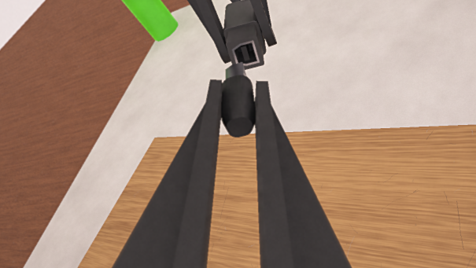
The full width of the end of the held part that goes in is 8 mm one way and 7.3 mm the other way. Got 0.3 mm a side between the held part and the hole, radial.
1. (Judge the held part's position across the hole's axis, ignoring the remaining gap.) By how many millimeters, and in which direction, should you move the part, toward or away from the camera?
3 mm toward the camera
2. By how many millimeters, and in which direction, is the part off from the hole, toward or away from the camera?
3 mm away from the camera
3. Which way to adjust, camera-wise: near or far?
Near.
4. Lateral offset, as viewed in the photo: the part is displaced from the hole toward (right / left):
Left
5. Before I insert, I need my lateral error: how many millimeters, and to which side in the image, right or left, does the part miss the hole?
4 mm, left
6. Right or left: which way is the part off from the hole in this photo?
It's off to the left.
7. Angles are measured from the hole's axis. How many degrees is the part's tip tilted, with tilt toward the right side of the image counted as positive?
-2°
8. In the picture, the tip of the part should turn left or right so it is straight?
right
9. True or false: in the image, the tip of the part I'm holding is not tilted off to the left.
False
